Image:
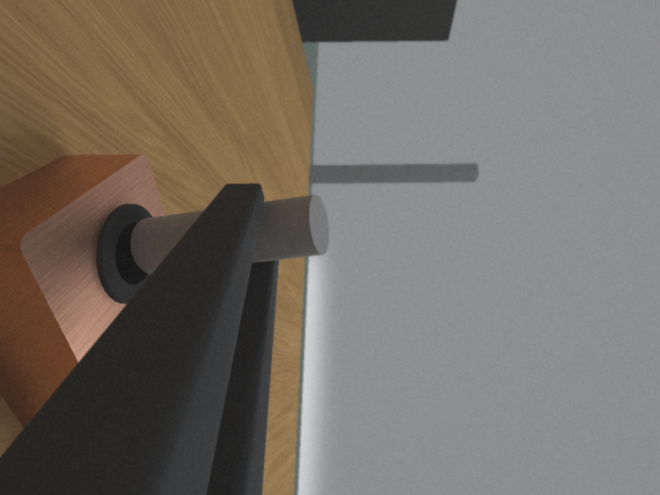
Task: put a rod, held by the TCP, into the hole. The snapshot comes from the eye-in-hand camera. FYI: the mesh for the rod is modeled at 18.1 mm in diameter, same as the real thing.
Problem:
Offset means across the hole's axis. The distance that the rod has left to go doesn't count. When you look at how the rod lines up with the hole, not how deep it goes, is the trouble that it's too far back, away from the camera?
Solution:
Yes
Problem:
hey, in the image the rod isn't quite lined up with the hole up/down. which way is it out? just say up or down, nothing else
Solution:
up
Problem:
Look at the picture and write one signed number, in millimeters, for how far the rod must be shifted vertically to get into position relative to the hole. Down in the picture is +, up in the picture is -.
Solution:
+2 mm
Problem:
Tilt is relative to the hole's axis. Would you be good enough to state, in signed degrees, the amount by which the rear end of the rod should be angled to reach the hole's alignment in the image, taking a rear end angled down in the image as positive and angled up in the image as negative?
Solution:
+5.8°
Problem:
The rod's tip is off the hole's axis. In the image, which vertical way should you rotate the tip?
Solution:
Up
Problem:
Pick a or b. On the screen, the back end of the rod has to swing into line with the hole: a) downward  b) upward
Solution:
a
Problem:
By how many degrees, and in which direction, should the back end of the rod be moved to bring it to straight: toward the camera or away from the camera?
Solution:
10.2°, away from the camera
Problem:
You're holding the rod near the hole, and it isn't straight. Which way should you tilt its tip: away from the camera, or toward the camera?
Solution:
toward
